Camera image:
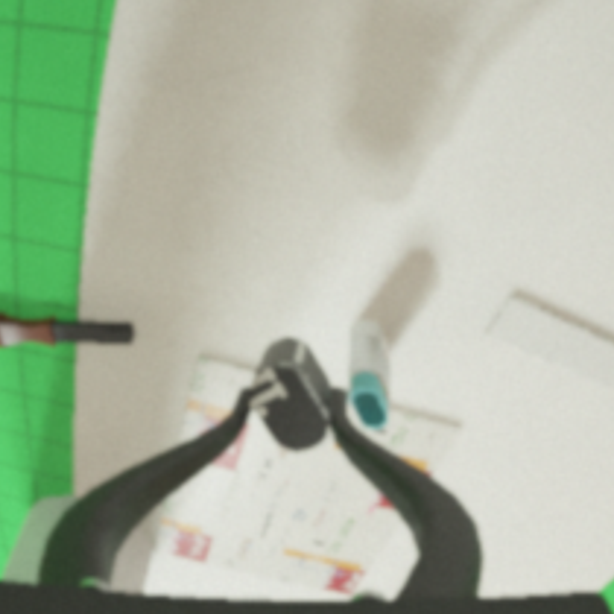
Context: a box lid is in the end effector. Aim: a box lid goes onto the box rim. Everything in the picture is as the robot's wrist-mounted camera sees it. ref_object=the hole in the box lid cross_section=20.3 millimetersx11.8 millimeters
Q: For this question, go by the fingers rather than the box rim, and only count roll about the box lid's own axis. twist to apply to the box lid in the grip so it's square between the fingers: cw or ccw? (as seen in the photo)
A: cw
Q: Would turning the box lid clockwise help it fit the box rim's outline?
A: Yes.
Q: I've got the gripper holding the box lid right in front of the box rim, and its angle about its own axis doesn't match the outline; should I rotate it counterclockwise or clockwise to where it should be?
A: Rotate it 9° clockwise.
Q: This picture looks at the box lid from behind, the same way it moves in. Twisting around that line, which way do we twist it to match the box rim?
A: Clockwise.
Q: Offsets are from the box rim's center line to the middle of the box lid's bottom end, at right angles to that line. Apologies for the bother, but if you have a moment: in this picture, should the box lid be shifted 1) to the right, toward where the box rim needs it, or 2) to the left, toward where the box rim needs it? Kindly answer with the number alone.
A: 1
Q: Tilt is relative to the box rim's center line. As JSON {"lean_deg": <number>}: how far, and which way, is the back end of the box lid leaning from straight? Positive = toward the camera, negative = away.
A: {"lean_deg": 21}
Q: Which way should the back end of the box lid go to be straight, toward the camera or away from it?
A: Away from the camera, by 21°.
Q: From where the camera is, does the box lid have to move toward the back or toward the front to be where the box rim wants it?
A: back
